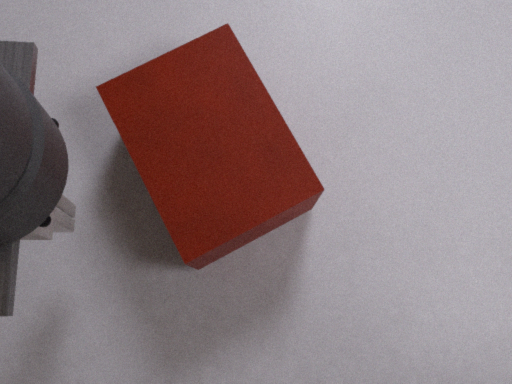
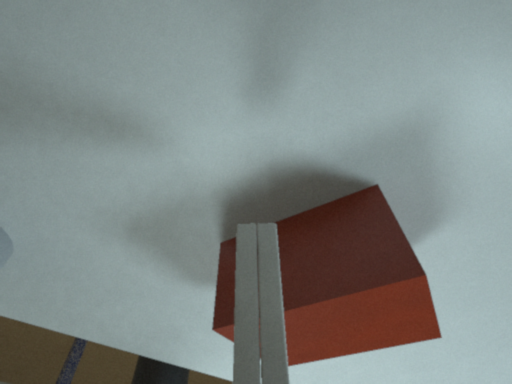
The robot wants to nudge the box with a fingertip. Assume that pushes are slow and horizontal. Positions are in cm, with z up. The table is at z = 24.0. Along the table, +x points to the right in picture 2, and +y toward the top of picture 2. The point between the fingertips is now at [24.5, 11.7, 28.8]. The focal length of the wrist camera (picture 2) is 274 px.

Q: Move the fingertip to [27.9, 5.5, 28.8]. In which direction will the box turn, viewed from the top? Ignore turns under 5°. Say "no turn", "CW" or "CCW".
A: no turn

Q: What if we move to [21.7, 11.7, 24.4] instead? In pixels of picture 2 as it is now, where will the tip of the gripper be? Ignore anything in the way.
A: [202, 168]

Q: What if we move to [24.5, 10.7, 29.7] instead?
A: [257, 263]

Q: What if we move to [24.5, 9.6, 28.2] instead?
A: [256, 251]
